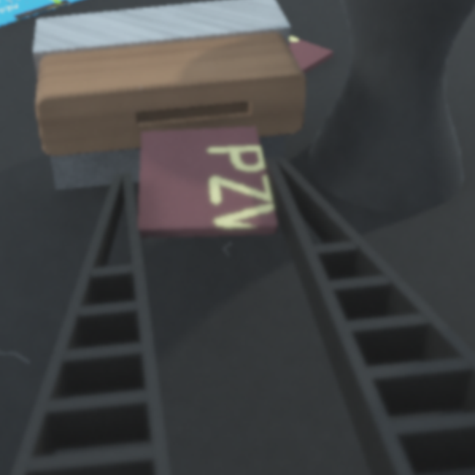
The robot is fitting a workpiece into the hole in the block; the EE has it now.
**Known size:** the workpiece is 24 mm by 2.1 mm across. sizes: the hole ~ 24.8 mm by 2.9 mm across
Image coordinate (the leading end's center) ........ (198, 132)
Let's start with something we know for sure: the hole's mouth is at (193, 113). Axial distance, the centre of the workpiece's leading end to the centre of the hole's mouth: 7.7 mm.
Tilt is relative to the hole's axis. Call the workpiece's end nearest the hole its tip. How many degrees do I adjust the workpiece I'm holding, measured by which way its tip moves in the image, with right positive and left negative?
-5°

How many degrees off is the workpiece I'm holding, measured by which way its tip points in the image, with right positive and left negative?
5°

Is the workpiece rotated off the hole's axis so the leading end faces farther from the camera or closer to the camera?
farther

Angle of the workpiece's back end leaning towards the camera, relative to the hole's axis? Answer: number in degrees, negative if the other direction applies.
3
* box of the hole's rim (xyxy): [137, 102, 249, 124]
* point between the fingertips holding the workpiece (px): (198, 177)
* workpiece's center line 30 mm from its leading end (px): (206, 224)
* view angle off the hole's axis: 34°
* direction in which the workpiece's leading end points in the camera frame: [0.06, -0.50, 0.86]
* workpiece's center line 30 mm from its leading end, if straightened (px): (221, 227)
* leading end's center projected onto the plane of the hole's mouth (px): (193, 113)
